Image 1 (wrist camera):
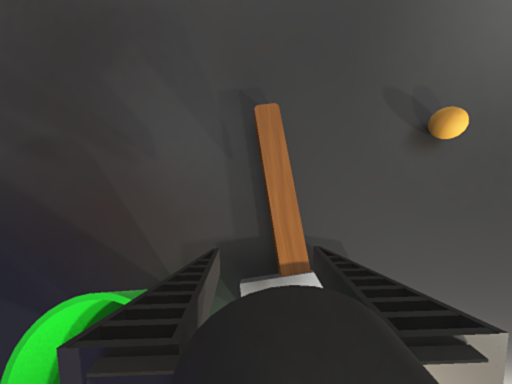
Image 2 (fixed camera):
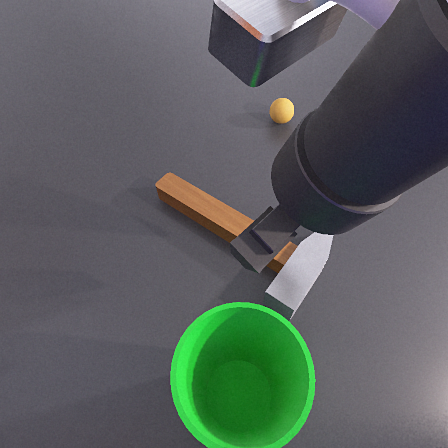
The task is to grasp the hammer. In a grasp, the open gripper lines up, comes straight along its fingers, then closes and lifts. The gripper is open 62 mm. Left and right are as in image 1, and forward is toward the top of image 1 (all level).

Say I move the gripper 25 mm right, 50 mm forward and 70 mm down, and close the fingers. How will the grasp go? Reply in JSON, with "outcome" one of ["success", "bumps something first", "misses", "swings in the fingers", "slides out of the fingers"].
{"outcome": "swings in the fingers"}

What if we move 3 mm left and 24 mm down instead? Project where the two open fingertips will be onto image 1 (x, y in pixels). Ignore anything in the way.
(220, 259) and (301, 257)

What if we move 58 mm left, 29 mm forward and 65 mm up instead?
(58, 194) and (211, 191)
